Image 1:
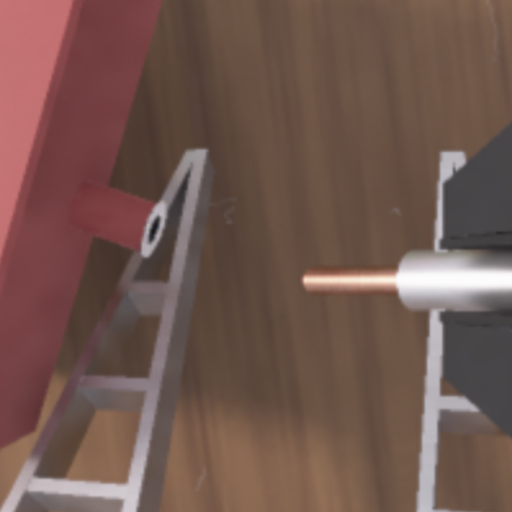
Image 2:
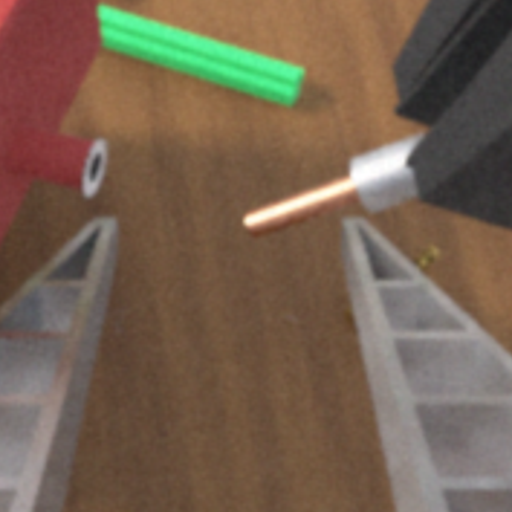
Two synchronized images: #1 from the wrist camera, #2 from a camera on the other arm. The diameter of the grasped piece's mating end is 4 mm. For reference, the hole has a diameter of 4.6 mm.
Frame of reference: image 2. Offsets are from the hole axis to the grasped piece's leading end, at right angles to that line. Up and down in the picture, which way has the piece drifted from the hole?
Down
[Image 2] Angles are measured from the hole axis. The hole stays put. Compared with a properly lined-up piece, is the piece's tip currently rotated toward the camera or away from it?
The tip is rotated 14° away from the camera.
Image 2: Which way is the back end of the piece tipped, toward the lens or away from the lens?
Toward the lens
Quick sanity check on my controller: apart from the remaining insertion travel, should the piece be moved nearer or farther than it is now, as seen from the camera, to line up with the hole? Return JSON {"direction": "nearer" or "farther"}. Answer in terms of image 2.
{"direction": "nearer"}
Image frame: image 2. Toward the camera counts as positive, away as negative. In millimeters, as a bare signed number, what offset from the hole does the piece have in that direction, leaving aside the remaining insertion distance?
-3.8
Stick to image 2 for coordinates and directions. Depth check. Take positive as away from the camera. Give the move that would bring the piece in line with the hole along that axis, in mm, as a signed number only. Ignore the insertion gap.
-3.8
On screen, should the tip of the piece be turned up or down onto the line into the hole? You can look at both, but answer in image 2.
up
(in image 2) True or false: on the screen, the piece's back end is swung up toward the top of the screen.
True
